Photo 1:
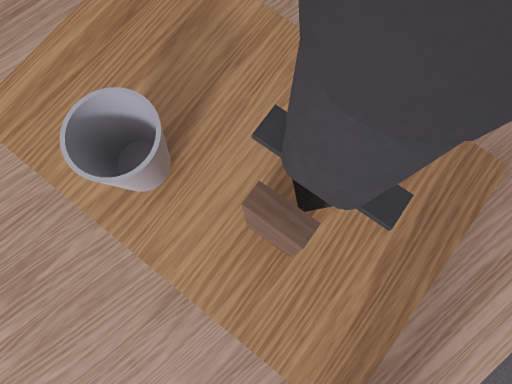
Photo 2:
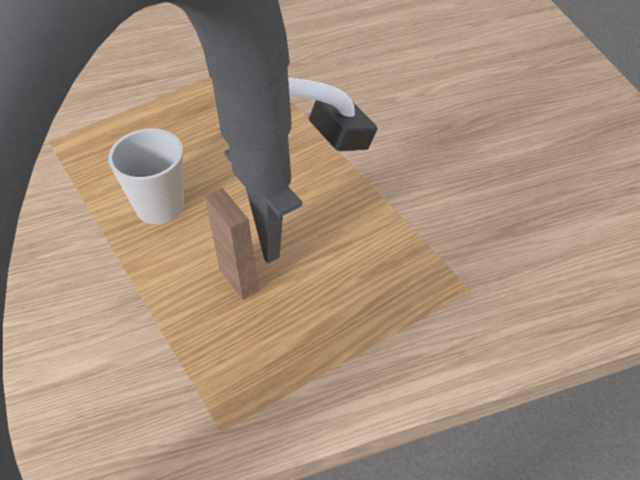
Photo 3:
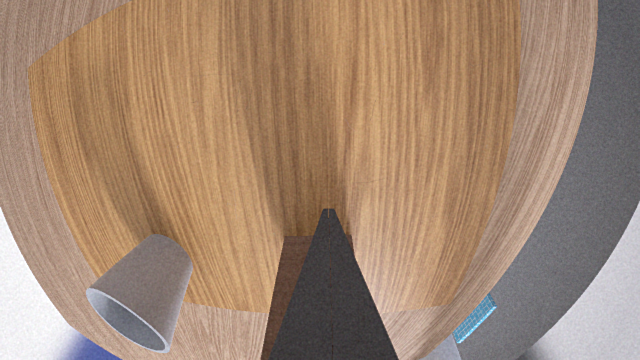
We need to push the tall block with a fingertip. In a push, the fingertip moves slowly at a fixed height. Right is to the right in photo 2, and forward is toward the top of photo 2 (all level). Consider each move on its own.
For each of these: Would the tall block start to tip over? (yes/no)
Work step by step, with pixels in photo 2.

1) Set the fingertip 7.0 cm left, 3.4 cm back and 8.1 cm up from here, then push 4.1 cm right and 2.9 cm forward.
Center of mass: (233, 245)
Path: (179, 232) to (231, 205)
The push is 9.6 cm up, and the edge of the base is 0.9 cm past the center of mass.
Tipping takes table friction over about 0.1, and most tables have more.
Answer: yes

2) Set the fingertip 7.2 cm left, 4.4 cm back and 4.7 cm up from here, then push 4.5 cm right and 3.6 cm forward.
Center of mass: (233, 245)
Path: (182, 266) to (237, 234)
The push is 6.2 cm up, and the edge of the base is 0.9 cm past the center of mass.
Tipping takes table friction over about 0.1, and most tables have more.
Answer: yes
